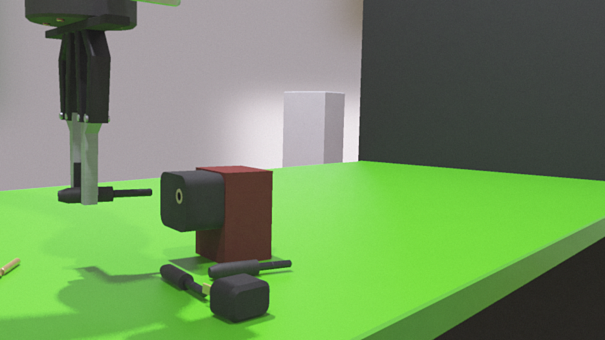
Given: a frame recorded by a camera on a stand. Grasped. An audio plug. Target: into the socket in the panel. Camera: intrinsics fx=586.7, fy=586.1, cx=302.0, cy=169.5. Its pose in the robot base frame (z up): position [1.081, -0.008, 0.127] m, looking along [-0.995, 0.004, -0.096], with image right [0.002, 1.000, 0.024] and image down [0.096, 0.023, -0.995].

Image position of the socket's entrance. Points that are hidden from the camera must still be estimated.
(179, 196)
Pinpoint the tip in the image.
(151, 192)
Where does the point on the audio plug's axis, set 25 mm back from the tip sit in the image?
(119, 193)
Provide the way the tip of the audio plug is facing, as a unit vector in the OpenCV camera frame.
[0.89, -0.02, 0.46]
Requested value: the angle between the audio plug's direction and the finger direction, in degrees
90
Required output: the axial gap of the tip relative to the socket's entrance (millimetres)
18.9
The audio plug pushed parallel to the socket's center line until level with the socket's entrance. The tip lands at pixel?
(174, 190)
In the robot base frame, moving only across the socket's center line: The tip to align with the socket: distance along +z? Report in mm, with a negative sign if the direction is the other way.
-3.3
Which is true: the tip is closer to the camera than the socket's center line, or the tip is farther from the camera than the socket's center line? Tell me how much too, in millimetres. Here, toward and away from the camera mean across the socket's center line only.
8.5 mm farther
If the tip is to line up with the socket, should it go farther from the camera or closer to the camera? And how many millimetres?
8.5 mm closer
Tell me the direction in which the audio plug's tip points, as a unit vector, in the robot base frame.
[-0.46, 0.89, 0.00]
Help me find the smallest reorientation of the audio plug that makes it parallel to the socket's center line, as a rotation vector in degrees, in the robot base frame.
[0, 0, 9]
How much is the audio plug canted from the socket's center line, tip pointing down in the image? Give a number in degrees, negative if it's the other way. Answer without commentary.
+1
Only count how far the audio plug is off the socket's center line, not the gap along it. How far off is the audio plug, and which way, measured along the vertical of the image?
4.7 mm toward the top
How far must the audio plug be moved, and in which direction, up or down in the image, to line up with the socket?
4.7 mm down
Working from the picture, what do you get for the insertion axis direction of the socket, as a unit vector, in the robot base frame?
[-0.59, 0.81, 0.00]
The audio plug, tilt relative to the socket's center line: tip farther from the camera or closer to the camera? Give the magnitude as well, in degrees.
9 degrees closer
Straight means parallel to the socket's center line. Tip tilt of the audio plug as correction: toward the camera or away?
As correction, the tip should be tilted 9° away from the camera.
